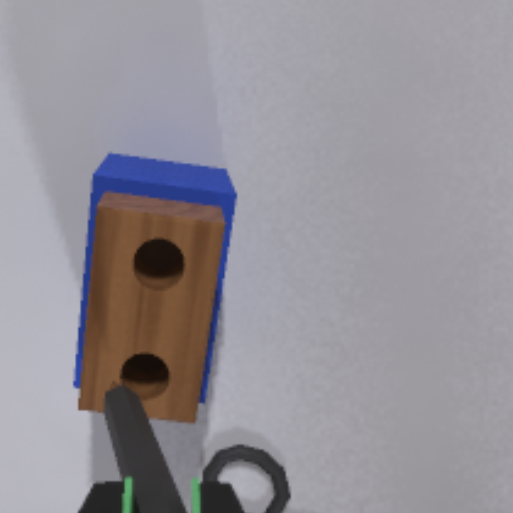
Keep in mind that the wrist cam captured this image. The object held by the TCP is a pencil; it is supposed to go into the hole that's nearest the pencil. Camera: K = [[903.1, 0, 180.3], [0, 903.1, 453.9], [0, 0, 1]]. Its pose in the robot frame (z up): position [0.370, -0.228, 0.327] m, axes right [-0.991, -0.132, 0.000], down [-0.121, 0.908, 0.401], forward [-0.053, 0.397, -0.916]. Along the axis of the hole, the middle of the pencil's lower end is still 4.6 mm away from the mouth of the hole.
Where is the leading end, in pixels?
[114, 383]
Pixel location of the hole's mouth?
[145, 376]
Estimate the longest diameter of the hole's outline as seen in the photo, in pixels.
50 px
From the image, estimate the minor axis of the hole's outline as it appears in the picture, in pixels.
47 px
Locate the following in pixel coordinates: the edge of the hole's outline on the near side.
[148, 353]
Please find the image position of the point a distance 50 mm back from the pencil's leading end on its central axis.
[134, 443]
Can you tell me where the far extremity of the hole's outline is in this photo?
[141, 399]
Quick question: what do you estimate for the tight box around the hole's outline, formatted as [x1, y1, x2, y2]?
[120, 352, 169, 400]
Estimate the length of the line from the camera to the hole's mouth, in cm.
24.7 cm
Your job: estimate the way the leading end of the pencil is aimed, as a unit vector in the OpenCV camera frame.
[-0.16, -0.33, 0.93]
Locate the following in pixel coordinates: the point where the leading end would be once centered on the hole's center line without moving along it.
[144, 382]
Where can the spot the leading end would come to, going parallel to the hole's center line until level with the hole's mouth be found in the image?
[115, 377]
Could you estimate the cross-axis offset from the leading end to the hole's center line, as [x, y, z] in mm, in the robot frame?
[-8.0, -1.3, 0.0]
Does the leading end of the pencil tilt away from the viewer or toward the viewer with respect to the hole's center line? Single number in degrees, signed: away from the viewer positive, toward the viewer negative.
6
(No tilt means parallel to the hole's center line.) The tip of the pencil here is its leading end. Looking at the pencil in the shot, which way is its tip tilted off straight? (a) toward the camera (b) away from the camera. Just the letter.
b
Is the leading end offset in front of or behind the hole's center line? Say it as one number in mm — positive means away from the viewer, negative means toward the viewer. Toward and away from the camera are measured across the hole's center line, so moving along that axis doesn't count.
2
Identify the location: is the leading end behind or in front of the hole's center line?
Behind
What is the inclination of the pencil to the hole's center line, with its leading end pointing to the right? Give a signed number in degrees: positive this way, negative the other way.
-8
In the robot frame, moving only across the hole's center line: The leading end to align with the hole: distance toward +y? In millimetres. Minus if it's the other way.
-1
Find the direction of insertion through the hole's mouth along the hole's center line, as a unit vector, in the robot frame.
[0.00, 0.00, -1.00]
